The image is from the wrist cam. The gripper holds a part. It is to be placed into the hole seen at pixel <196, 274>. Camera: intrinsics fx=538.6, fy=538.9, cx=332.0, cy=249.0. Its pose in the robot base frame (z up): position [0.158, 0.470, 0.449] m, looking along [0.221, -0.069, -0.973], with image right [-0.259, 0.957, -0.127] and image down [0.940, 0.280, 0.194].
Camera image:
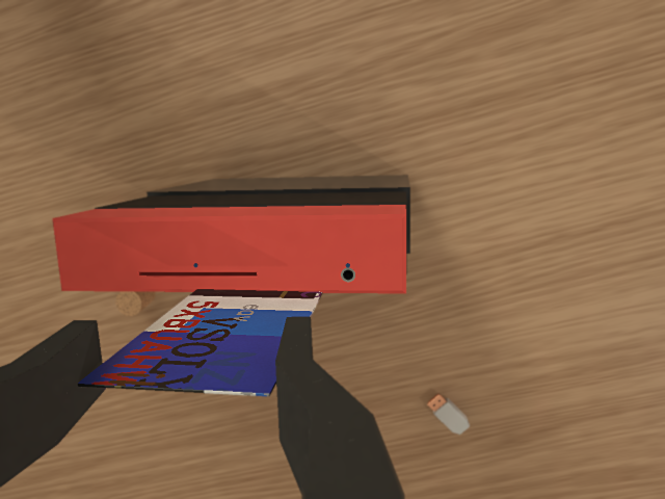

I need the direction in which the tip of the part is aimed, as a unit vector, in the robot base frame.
[-0.04, 0.00, -1.00]
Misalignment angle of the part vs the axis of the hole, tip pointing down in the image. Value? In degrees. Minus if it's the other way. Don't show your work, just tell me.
-2.2
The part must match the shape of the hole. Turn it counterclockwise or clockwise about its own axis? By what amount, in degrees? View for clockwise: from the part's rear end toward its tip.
Counterclockwise, 0.8 degrees
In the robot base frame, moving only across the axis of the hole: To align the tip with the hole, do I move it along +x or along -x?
+x
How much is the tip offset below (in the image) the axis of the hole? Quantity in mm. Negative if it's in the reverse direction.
4
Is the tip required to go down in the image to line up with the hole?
No
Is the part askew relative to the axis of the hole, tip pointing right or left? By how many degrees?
Right, 0.9 degrees
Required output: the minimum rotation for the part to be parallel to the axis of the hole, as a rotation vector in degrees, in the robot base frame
[0, -2, 0]
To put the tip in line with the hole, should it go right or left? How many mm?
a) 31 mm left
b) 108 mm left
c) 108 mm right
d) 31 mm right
a
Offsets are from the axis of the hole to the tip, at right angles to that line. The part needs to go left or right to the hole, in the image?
Left
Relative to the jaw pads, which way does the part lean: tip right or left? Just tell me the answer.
Right
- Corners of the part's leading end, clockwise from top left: (200, 288), (319, 291), (319, 293), (200, 290)
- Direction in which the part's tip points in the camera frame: [0.14, -0.23, 0.96]
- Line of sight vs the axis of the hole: 25.5 degrees
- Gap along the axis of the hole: 11 mm
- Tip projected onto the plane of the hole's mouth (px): (265, 284)
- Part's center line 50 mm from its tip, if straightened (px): (219, 332)
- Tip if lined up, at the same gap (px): (187, 280)
